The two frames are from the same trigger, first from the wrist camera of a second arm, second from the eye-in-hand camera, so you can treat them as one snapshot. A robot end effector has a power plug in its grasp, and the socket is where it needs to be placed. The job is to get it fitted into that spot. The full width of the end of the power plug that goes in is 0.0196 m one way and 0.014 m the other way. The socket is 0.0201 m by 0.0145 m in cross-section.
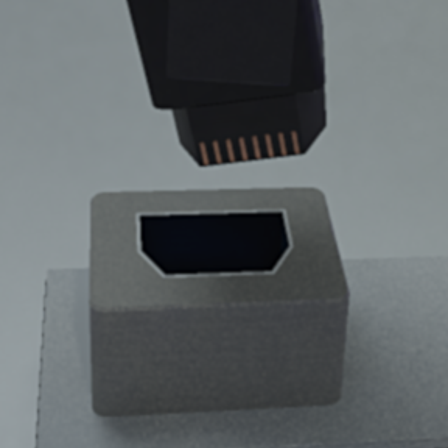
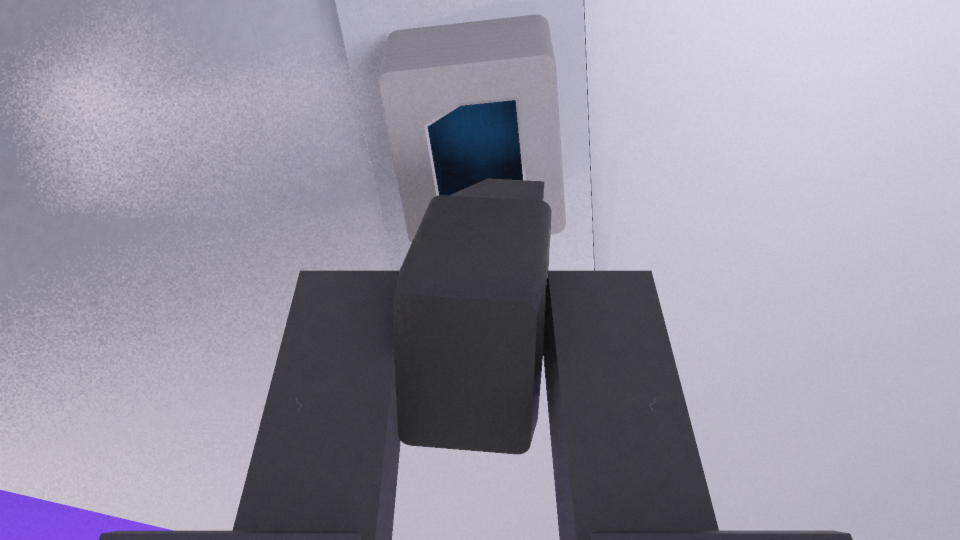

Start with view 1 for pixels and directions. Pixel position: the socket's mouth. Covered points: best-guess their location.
(215, 242)

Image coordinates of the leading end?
(253, 130)

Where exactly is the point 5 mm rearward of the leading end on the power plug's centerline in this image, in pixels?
(247, 99)

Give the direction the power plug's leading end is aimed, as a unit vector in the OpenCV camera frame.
[0.11, 0.81, 0.58]

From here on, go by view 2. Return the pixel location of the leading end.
(495, 238)

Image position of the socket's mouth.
(477, 159)

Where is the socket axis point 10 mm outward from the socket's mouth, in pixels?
(477, 191)

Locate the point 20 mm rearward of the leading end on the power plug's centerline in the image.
(481, 300)

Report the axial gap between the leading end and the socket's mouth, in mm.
16

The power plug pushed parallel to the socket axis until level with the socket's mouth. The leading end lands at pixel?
(494, 183)

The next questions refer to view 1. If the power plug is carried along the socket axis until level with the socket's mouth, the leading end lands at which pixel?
(249, 231)

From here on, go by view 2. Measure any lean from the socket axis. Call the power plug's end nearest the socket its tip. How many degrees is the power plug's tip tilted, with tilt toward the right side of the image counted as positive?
6°

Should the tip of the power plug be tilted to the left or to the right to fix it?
The tip should be tilted to the left.

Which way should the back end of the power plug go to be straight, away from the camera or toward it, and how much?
Away from the camera, 11 degrees.

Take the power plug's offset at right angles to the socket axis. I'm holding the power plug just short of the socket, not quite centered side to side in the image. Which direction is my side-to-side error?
Rightward.

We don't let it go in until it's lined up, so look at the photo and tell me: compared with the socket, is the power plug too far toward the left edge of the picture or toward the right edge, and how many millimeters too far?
Toward the right edge, 3 mm

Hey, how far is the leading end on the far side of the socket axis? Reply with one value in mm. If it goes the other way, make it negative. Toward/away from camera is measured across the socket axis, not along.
5

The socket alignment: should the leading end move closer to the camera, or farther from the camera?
Closer

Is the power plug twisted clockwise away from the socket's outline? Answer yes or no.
Yes

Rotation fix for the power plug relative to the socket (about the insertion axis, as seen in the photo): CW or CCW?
CCW
